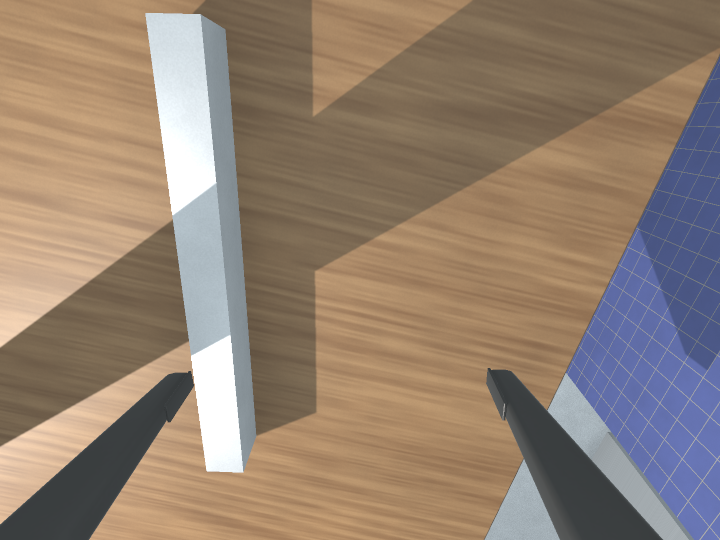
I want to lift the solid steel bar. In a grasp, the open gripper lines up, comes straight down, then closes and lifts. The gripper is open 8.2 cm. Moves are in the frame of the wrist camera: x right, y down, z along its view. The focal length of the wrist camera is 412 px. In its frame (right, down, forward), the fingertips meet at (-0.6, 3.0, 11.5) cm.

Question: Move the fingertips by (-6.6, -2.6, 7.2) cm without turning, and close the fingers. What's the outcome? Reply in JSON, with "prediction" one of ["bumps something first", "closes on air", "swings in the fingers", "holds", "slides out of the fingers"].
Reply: {"prediction": "holds"}

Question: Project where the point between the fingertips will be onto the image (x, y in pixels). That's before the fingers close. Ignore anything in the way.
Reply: (200, 277)

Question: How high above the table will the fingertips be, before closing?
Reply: 2.1 cm
